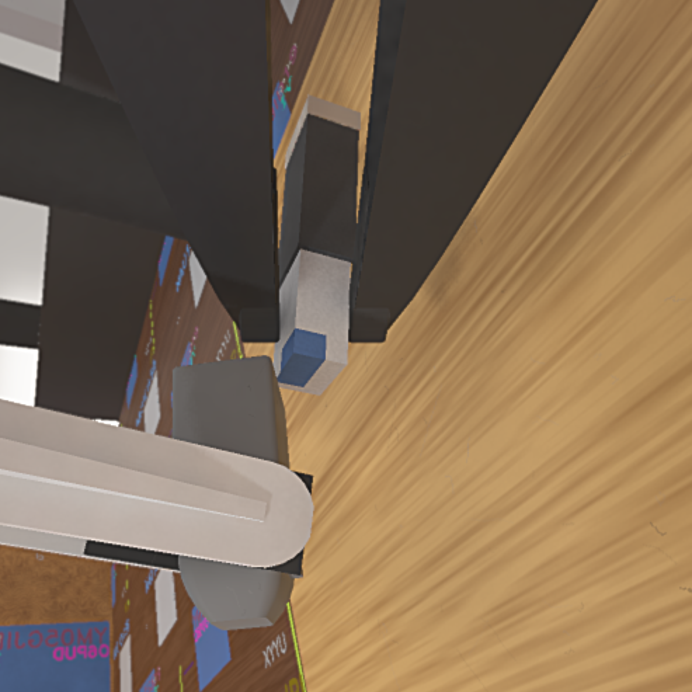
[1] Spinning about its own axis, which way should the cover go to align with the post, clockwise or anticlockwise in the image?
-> It should go clockwise.
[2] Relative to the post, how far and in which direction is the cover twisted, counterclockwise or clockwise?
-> It's twisted 25° counterclockwise.
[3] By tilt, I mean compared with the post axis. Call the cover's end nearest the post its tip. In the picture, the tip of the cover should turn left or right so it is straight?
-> right
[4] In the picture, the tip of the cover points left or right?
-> left
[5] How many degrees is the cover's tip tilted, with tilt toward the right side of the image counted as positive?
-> -8°
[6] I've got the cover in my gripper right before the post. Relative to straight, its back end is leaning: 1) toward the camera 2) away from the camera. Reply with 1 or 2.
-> 1
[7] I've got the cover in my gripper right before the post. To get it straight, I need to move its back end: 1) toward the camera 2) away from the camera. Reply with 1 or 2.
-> 2
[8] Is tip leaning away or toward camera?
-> away
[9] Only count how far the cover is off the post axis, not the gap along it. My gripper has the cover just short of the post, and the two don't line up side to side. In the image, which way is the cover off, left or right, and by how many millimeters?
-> Left, 15.0 mm
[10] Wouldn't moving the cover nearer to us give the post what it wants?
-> No
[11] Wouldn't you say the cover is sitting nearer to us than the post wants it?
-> Yes
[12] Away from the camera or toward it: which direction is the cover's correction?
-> Away from the camera.
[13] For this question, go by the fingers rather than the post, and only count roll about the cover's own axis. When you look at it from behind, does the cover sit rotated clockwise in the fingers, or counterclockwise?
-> counterclockwise
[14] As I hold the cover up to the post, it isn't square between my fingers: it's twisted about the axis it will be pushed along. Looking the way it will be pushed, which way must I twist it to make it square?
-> Clockwise
